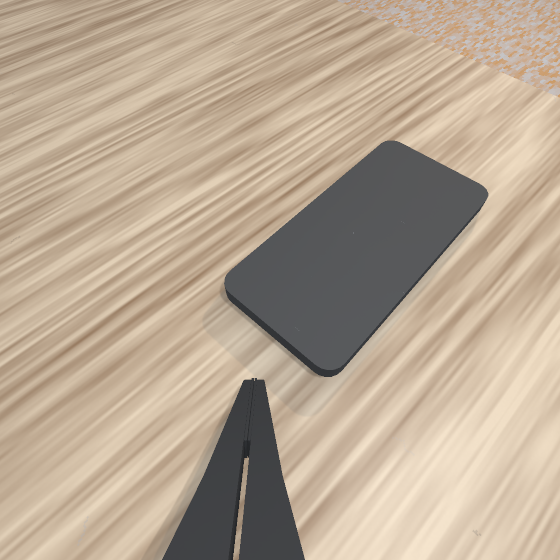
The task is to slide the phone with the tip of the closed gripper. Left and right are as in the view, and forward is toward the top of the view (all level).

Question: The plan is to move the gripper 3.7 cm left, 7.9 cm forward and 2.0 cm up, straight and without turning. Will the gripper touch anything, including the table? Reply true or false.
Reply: false

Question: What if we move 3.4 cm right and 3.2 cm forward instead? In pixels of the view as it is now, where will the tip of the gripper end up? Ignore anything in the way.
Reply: (331, 316)

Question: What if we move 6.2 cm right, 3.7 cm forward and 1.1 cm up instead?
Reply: (397, 293)
